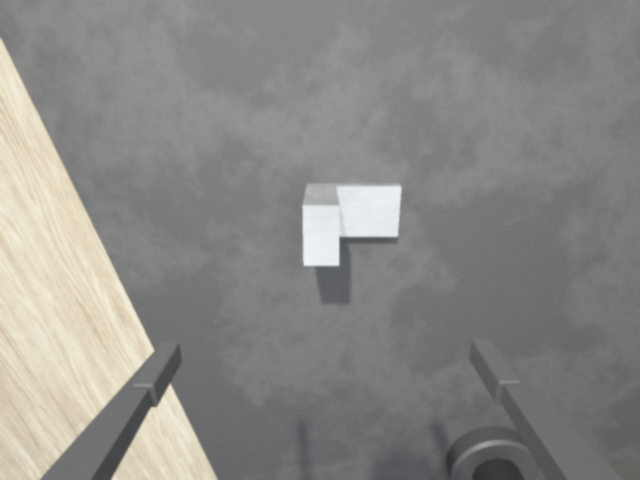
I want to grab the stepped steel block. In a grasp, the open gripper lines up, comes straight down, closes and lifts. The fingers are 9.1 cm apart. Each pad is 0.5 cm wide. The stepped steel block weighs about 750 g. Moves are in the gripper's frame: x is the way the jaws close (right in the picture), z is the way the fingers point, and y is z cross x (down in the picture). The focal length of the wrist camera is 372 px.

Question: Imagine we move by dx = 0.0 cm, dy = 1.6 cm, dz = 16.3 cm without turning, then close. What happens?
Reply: It's held firmly, and lifts cleanly.

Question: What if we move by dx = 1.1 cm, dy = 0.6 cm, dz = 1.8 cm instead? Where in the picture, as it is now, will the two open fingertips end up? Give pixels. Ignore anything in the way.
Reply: [229, 334] and [477, 331]

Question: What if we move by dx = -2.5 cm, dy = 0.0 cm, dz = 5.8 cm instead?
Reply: [172, 274] and [368, 272]

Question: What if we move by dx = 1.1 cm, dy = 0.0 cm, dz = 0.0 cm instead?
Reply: [215, 351] and [503, 348]

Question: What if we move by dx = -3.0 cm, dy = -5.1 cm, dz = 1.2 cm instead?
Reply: [73, 185] and [374, 180]
